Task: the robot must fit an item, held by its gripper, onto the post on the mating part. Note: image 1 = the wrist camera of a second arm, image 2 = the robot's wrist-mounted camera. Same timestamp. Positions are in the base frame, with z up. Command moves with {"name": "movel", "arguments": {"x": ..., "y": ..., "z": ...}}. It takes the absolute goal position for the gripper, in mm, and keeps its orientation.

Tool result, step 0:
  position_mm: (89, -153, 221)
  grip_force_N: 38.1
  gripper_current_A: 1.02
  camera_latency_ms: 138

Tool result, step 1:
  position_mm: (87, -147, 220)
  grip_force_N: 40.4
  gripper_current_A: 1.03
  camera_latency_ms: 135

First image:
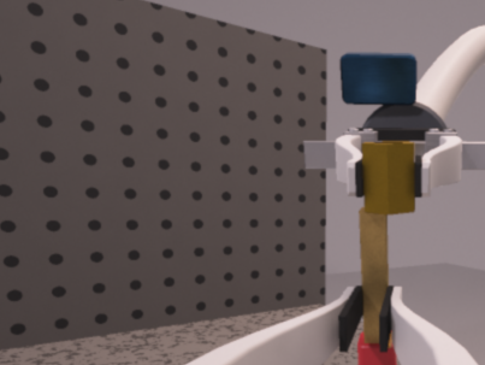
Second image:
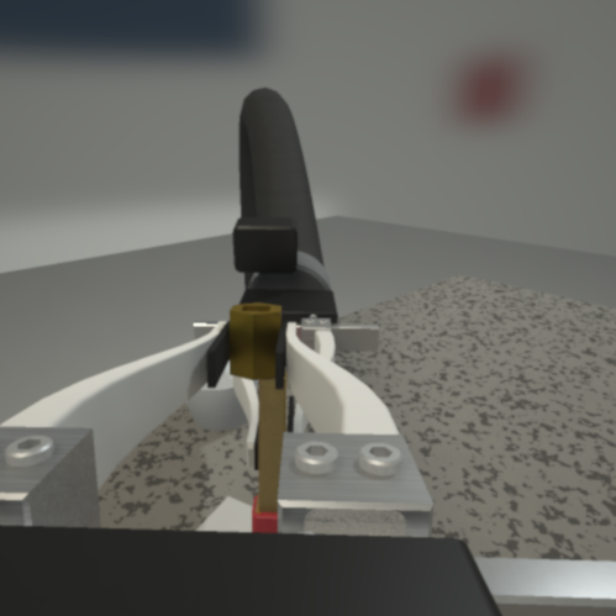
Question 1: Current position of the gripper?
(87, -147, 220)
